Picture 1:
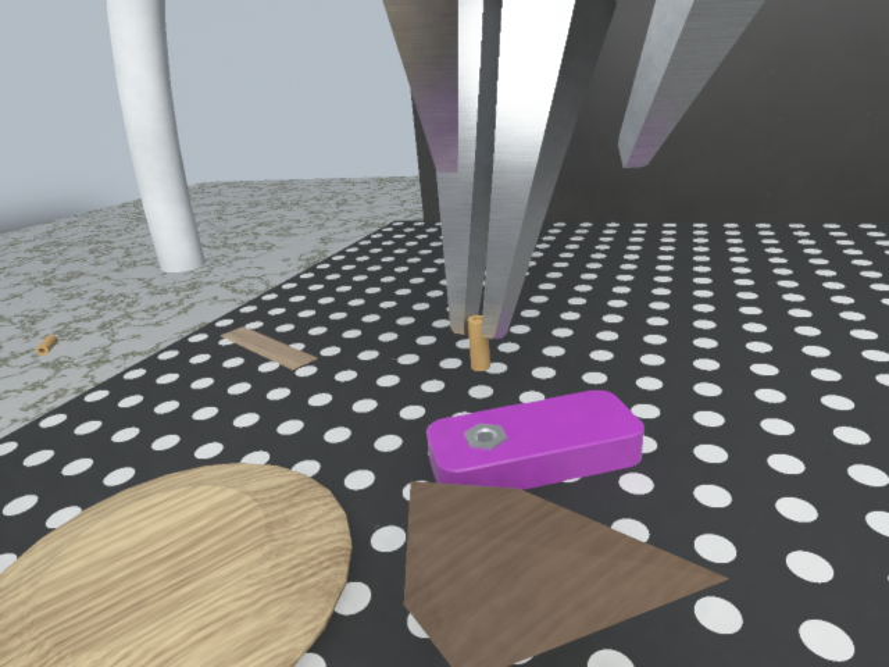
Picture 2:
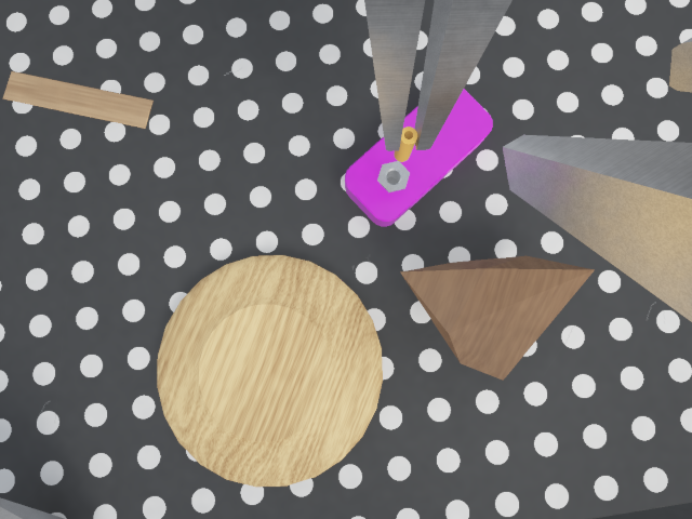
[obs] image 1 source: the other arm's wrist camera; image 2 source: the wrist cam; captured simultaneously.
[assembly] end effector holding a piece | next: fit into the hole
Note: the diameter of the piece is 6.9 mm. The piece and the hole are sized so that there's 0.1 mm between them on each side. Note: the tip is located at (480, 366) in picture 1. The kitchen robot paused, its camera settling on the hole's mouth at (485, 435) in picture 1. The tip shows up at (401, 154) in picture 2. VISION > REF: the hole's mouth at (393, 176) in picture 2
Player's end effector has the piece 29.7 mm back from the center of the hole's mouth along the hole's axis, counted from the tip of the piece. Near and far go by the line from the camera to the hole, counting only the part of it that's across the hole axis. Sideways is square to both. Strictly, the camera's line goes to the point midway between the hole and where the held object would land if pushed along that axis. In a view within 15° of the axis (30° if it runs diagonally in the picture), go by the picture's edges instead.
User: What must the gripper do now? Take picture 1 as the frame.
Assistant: It's lined up and straight, so guide it straight in.
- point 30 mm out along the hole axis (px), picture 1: (480, 365)
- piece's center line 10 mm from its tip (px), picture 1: (479, 341)
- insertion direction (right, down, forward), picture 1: [0.09, 0.90, 0.42]
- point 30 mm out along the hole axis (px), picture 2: (401, 153)
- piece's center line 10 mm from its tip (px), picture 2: (405, 144)
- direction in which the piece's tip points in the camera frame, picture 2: [0.01, 0.10, 1.00]
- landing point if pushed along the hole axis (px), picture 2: (393, 176)
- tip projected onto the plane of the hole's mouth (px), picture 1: (485, 435)
